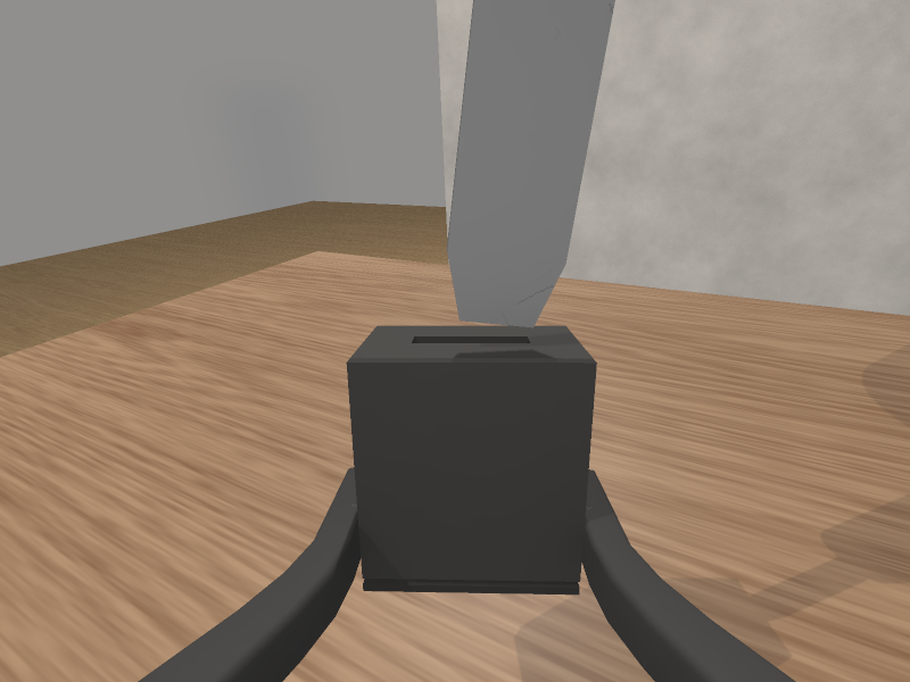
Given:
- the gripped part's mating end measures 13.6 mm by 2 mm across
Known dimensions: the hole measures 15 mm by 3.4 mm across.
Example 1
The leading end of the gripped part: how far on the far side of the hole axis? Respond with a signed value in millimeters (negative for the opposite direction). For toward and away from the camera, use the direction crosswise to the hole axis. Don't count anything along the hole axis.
-3.6
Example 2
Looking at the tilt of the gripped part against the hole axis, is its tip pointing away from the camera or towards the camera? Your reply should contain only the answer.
Away
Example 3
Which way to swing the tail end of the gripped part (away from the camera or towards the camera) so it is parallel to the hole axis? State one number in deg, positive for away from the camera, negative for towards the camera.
+2
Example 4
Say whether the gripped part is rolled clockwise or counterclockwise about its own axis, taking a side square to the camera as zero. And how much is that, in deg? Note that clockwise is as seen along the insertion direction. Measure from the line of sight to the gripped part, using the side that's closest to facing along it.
10 degrees counterclockwise
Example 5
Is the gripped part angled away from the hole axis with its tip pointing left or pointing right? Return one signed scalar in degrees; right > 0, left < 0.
-7
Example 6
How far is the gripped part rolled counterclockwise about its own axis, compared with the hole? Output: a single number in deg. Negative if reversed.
+5
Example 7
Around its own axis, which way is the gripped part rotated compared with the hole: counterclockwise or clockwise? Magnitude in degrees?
5 degrees counterclockwise
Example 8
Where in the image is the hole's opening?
(470, 339)
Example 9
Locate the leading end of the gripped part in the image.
(496, 323)
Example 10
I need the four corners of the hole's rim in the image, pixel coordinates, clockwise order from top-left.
(414, 336), (527, 336), (530, 343), (411, 343)
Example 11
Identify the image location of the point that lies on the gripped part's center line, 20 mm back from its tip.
(522, 143)
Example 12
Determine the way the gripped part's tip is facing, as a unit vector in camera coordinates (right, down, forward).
[-0.11, 0.94, 0.31]
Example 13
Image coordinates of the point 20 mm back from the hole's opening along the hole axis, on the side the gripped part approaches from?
(470, 175)
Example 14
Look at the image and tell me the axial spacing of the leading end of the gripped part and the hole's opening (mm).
3.1
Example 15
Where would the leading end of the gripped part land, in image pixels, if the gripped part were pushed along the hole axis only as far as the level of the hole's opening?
(495, 347)
